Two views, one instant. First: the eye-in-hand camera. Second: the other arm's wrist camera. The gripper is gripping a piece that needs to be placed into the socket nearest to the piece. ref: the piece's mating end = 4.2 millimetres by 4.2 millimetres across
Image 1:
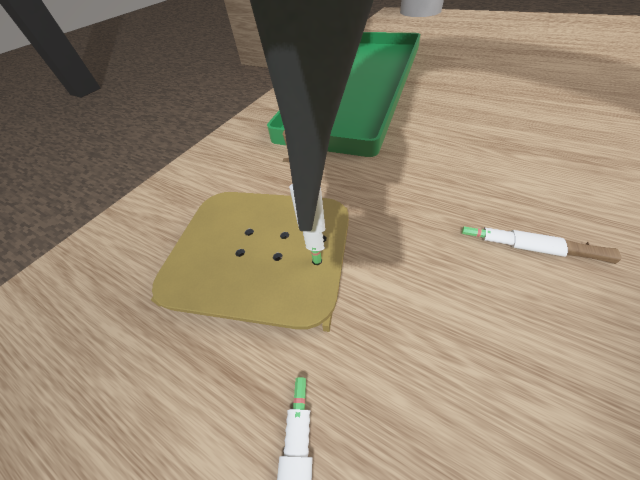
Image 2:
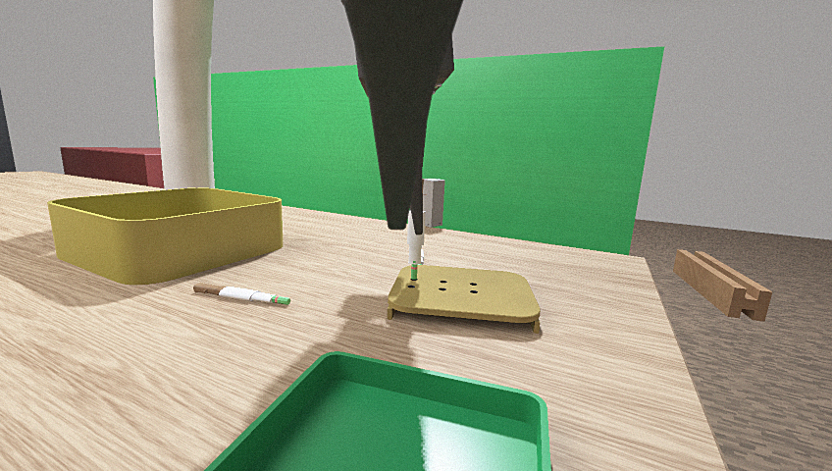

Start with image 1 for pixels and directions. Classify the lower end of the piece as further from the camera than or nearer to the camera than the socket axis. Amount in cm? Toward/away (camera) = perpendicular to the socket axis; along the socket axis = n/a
nearer, 0.01 cm
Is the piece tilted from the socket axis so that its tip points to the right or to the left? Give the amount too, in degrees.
0°
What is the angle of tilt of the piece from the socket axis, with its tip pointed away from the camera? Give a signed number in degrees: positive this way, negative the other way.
0
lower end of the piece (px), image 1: (317, 260)
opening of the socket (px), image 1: (317, 260)
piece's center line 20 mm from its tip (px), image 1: (313, 235)
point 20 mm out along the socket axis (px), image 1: (313, 236)
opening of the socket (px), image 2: (414, 279)
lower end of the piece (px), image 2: (413, 278)
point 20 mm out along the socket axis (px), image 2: (415, 252)
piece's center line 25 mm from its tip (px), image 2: (415, 244)
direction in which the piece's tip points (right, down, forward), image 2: [-0.05, 0.98, 0.22]
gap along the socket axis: 0.08 cm
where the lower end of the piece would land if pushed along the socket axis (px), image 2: (413, 279)
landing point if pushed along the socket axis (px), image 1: (317, 260)
